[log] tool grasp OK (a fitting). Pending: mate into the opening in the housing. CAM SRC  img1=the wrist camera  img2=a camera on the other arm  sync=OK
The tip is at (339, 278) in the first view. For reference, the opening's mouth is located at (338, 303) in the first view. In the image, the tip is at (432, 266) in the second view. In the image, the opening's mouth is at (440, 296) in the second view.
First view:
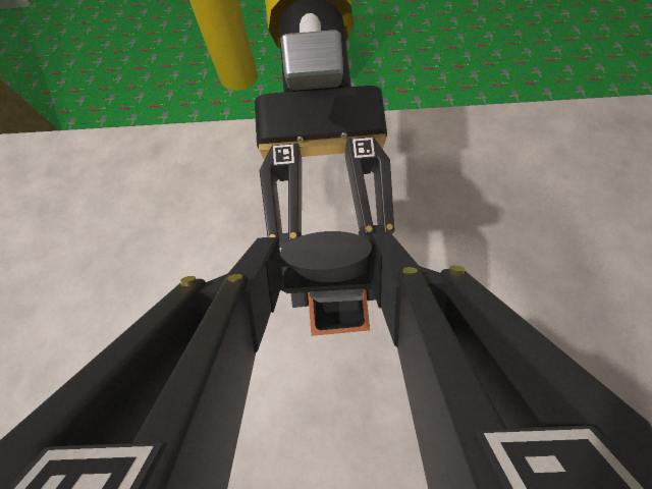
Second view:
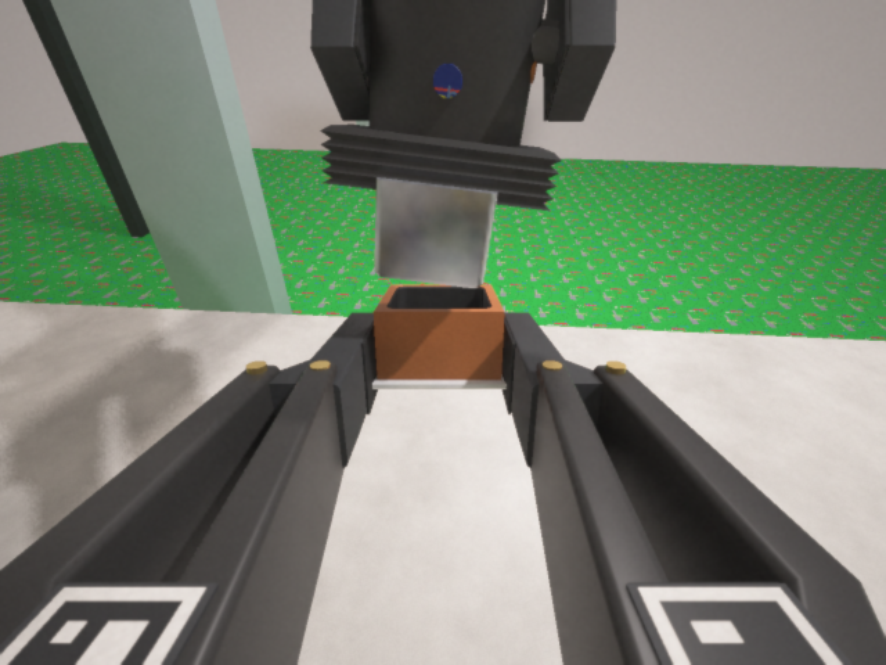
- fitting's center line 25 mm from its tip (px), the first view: (335, 270)
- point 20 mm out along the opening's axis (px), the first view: (339, 305)
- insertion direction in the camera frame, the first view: [0.00, 0.14, 0.99]
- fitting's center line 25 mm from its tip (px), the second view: (440, 178)
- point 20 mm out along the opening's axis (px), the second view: (439, 237)
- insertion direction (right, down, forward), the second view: [0.00, 0.95, 0.32]
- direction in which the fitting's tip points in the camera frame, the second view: [-0.11, 0.88, 0.47]
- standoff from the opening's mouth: 13.3 mm
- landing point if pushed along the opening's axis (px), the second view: (433, 308)
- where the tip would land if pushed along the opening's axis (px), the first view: (338, 278)
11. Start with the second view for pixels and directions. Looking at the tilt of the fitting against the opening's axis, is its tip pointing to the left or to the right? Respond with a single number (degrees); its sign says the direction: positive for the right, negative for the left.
-6
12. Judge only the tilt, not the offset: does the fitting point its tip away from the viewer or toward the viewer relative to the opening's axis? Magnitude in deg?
10° away
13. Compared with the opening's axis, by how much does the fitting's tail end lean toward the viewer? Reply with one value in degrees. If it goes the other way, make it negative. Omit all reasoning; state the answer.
10
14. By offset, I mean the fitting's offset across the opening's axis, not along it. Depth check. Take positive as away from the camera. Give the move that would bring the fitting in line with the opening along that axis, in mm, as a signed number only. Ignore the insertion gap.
+16.4
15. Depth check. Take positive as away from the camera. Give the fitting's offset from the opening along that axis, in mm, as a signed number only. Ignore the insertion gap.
-16.4
